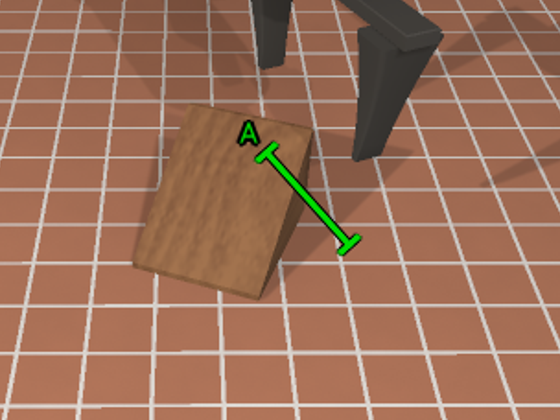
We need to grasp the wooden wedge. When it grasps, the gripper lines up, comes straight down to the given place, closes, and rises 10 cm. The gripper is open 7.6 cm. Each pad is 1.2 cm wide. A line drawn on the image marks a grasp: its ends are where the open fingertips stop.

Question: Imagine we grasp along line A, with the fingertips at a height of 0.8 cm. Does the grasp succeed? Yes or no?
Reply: No
